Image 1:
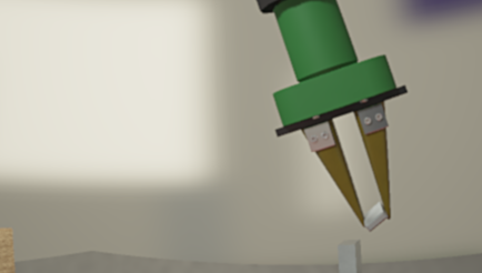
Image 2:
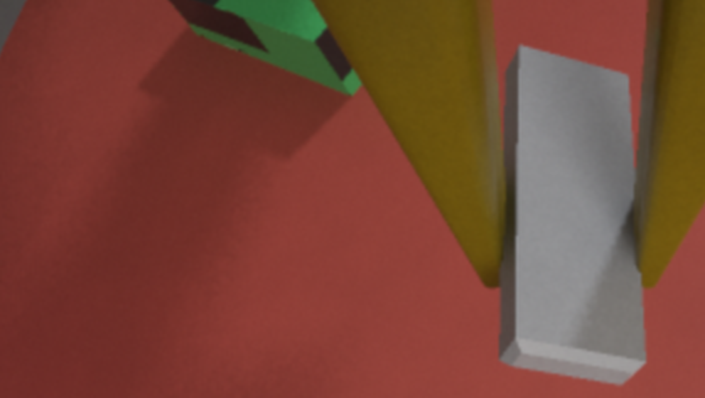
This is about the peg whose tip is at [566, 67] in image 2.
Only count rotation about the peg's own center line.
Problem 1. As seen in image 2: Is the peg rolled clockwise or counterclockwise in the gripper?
Clockwise
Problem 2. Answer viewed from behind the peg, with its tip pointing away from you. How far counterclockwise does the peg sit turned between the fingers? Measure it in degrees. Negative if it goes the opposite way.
-23
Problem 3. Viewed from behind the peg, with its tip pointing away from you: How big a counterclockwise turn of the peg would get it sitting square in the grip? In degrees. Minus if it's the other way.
23
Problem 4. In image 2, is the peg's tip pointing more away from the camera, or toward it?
Away
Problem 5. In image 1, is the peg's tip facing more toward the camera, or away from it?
Toward
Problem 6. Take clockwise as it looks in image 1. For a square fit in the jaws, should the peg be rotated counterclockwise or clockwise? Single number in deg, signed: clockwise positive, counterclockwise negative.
23
